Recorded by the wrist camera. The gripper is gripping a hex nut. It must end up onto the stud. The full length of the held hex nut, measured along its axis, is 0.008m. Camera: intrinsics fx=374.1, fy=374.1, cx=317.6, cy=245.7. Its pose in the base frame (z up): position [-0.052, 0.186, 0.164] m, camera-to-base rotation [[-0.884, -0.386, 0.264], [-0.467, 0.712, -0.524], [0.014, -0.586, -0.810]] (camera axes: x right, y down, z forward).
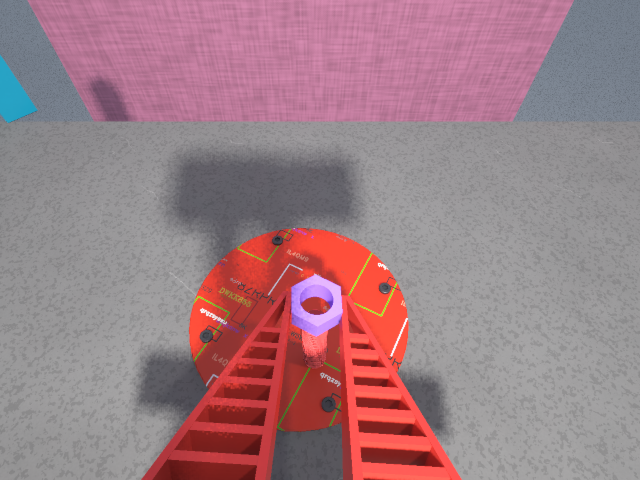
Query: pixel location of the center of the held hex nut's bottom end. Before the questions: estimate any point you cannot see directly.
[315, 310]

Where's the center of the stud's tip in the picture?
[315, 321]

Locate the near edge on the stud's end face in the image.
[314, 334]

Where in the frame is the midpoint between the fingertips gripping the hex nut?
[316, 299]

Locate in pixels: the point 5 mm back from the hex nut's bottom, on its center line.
[316, 304]

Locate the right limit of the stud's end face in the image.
[328, 321]

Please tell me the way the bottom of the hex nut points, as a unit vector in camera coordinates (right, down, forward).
[-0.06, 0.58, 0.82]

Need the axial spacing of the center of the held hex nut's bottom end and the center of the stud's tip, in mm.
8 mm

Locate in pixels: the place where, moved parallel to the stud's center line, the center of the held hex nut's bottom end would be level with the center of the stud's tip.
[315, 321]

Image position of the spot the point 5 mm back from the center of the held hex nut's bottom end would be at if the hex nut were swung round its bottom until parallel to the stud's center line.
[315, 304]

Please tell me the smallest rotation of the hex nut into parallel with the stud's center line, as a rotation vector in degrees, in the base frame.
[-1, 3, 0]

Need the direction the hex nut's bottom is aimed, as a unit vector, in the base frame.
[0.04, 0.01, -1.00]

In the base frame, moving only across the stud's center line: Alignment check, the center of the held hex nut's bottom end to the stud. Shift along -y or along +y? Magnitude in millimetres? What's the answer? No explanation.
0 mm

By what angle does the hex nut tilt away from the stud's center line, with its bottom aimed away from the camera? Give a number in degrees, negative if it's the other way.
1

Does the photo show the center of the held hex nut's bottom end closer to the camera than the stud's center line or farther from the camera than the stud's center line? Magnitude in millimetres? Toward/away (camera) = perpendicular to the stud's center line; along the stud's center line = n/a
0 mm

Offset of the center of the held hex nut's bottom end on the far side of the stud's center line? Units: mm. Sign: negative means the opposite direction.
0
